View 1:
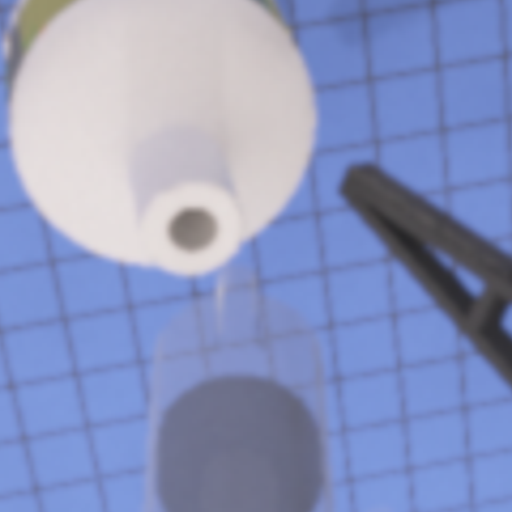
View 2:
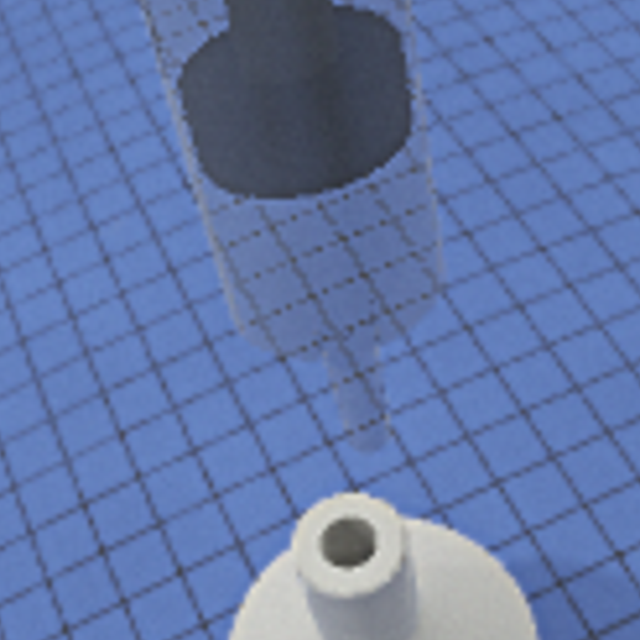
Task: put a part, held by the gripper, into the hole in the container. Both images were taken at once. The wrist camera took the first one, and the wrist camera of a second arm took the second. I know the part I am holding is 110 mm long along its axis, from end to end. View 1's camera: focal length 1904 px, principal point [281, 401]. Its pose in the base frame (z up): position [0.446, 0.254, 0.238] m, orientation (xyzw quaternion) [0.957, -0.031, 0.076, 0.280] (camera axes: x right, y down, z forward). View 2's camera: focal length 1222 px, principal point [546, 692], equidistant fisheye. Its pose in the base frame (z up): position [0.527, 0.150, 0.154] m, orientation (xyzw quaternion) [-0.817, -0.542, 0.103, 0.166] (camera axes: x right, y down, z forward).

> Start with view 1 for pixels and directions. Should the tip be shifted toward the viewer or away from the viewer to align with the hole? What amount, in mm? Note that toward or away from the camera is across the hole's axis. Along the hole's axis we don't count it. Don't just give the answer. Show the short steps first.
View 1: tip at [237, 279], hole at [193, 229]
View 2: tip at [369, 436], hole at [348, 542]
Let g be the gap along the axis, d the offset away from view 1's camera, and s the offset to the right in view 1
s ≈ 3.0 mm
In view 1 it looks 6.1 mm out along the axis: 0.47 g + 0.88 d - 0.01 s = 6.1
In view 2 it looks 8.0 mm out along the axis: 0.51 g - 0.27 d - 0.82 s = 8.0
Solving: g = 18.9 mm, d = -3.1 mm
Answer: 3.1 mm away
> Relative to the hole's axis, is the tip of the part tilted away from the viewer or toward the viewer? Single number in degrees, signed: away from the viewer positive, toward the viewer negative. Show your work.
If it were straight, the part would be seen about 30° from end-on
It's seen about 29° from end-on
Its back end leans 30 - 29 = 1° toward the viewer, so its tip points away from the viewer
Answer: 1
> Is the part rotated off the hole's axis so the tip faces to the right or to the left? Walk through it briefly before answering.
Tip at [237, 279]
30 mm back along its center line: [238, 440]
If it were straight, that would be at [285, 439]
The difference has a component of 45.4 px to the left
At about 11.24 px/mm, that's 45.4 / 11.24 = 4.0 mm
Its back end leans asin(4.0 / 30) = 8° that way, so its tip points to the right
Answer: right
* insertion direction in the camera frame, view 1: [-0.16, -0.53, 0.83]
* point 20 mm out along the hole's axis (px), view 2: [318, 424]
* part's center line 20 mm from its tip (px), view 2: [329, 252]
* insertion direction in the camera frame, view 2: [-0.01, 0.38, 0.92]
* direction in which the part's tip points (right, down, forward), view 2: [0.04, 0.50, 0.87]
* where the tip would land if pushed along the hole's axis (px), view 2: [392, 547]
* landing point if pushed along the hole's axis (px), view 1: [212, 198]
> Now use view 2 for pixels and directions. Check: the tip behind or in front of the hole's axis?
in front
